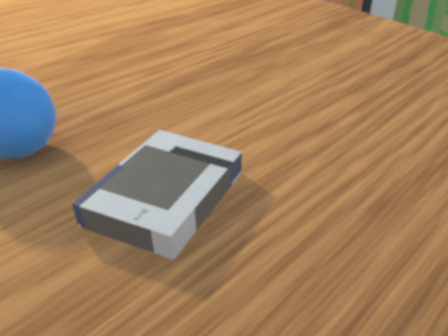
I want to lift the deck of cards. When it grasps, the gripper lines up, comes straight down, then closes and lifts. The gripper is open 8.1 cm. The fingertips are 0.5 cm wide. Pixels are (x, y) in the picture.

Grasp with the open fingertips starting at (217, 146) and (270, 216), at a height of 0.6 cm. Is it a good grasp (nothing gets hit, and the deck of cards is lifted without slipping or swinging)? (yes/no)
no
